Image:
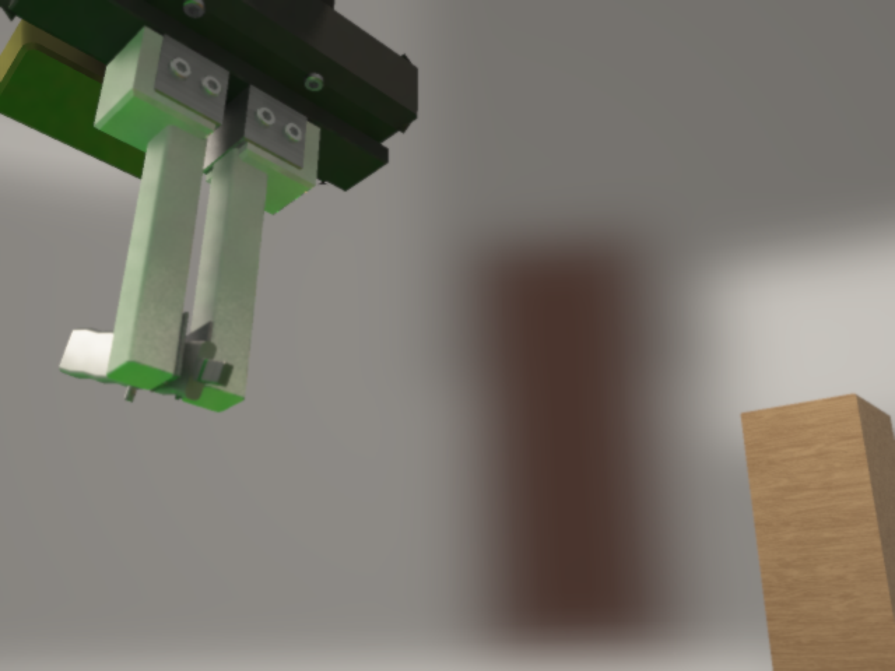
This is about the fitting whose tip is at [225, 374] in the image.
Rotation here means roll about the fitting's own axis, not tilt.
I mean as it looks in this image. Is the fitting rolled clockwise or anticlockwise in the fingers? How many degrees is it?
1.3° clockwise
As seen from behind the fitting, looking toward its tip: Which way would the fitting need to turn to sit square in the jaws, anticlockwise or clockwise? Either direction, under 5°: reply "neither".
neither
